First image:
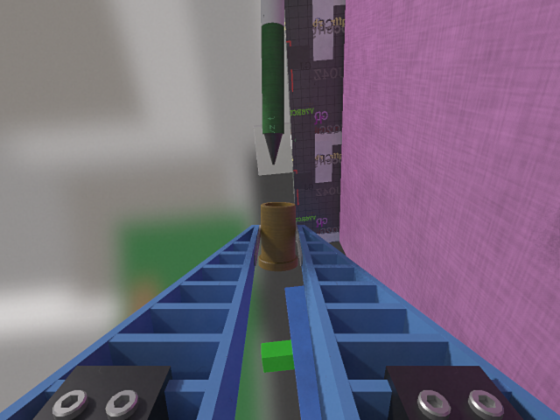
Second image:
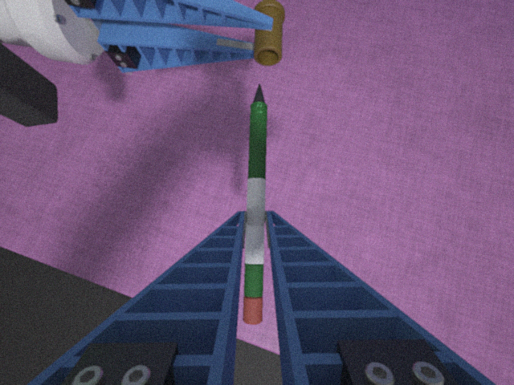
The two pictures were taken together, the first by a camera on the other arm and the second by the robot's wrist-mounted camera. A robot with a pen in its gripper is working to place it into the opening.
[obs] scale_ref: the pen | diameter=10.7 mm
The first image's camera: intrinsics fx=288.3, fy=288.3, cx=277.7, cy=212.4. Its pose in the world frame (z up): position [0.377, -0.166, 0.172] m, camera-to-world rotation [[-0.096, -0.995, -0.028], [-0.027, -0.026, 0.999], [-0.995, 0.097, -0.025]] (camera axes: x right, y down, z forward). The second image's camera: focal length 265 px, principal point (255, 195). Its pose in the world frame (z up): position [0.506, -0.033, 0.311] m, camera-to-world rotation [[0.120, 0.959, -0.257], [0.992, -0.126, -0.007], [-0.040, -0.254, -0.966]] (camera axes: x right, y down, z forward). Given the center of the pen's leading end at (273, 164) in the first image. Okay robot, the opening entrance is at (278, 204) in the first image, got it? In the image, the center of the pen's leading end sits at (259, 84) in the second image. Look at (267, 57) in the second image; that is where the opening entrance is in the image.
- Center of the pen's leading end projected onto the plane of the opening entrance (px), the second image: (260, 54)
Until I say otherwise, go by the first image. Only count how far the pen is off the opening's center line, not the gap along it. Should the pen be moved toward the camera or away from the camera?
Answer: away from the camera
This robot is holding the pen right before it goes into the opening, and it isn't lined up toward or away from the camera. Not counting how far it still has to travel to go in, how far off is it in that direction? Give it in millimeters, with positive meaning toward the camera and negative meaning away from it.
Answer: +4.9 mm
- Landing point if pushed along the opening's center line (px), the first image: (273, 205)
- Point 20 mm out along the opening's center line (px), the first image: (278, 165)
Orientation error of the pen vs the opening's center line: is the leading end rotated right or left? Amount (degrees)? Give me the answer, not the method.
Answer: 0.2° right
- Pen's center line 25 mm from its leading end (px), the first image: (273, 112)
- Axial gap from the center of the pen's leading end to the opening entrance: 20.6 mm
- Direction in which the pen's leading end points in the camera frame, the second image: [0.03, -0.99, 0.17]
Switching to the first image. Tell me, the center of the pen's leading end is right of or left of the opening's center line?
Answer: Left
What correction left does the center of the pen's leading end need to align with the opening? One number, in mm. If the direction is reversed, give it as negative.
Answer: -2.4
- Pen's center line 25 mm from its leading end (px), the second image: (258, 121)
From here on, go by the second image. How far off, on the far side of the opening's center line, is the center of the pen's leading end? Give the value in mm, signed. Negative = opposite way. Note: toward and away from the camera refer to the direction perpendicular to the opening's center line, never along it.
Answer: -2.4
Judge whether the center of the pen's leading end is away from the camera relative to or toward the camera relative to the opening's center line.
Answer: Toward
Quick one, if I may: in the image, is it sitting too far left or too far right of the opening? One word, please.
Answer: left
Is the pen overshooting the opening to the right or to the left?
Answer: left
